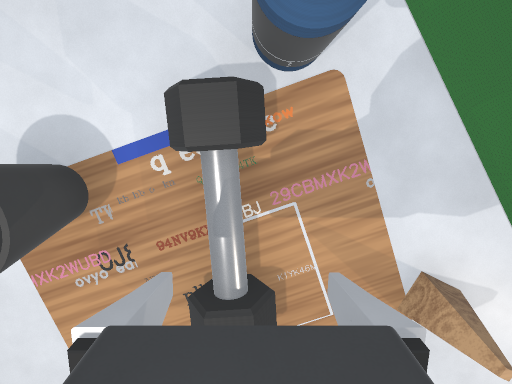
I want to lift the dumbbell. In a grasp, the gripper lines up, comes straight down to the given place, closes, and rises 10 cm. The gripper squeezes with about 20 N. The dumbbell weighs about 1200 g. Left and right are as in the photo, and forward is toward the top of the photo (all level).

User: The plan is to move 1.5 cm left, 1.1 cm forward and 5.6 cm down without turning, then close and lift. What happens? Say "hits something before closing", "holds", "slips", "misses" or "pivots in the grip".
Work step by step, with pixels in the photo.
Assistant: Open fingertips: [171, 225] and [284, 225]
Their height above the table: 3.6 cm
Way in: clear.
The fingers overlap it by 0.3 cm from their tips.
They meet a corner or a slope.
That's too steep for friction to hold.
Answer: slips

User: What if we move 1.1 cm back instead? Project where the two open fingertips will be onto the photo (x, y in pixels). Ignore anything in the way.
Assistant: [174, 304] and [326, 305]

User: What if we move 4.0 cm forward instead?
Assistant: [167, 200] and [332, 202]

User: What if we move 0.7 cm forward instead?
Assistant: [172, 269] and [329, 270]

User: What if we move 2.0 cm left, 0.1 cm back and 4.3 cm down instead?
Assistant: [158, 249] and [278, 250]

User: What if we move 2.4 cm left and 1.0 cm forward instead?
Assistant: [120, 264] and [278, 264]

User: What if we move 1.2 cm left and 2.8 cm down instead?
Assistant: [164, 258] and [294, 259]

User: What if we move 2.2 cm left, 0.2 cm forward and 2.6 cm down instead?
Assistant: [143, 256] and [276, 257]

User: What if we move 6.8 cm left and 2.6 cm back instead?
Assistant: [33, 335] and [185, 335]
